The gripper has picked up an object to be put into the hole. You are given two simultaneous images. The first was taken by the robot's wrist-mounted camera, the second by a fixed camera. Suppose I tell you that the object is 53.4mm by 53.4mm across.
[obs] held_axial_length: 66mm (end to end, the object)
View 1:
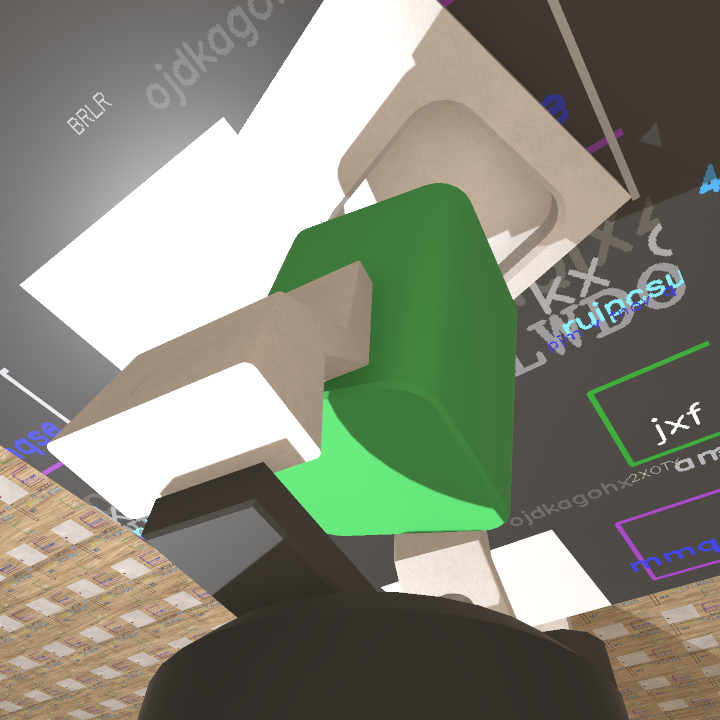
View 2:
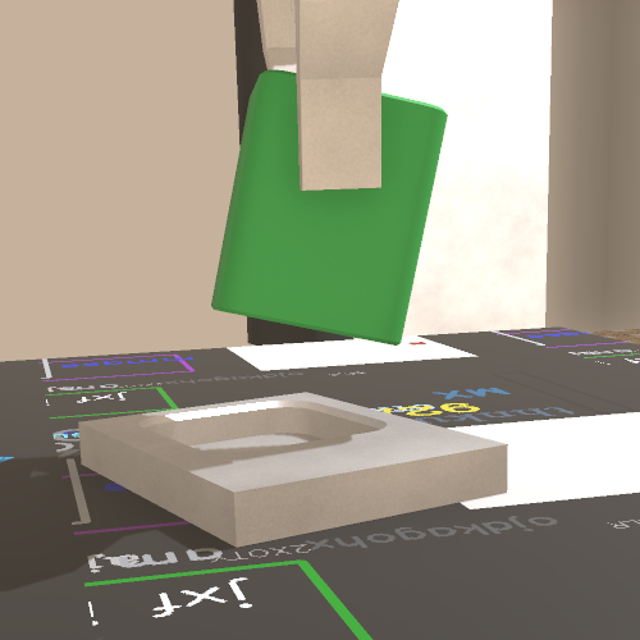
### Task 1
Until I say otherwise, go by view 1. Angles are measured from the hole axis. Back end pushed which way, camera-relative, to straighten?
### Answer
Toward the camera.
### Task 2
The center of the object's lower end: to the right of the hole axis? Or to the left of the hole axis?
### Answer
Left
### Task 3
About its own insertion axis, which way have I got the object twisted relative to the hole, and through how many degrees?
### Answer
Clockwise, through 24 degrees.
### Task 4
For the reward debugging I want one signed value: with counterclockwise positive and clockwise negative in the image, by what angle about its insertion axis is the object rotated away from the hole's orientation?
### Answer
-24°
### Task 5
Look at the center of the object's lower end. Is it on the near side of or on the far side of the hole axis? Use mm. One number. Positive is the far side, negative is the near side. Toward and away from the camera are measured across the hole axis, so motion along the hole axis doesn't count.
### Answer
1
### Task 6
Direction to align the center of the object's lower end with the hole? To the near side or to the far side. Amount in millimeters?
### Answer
Near side, 1 mm
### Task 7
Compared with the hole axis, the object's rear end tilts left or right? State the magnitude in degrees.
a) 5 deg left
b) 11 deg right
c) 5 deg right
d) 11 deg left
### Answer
d
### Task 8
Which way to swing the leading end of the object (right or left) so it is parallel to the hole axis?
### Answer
Left
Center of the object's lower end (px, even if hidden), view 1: (406, 280)
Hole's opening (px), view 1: (443, 227)
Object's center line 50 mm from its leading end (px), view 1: (373, 418)
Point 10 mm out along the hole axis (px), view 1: (445, 240)
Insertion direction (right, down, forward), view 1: [0.04, -0.61, 0.79]
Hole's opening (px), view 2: (260, 423)
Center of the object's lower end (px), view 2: (301, 326)
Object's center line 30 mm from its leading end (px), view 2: (320, 226)
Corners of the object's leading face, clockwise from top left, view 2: (212, 309), (368, 340), (401, 346), (220, 311)
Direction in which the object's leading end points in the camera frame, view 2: [-0.19, 0.97, 0.12]
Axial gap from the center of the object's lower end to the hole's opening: 29 mm
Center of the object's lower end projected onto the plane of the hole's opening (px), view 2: (303, 422)
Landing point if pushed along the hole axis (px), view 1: (404, 236)
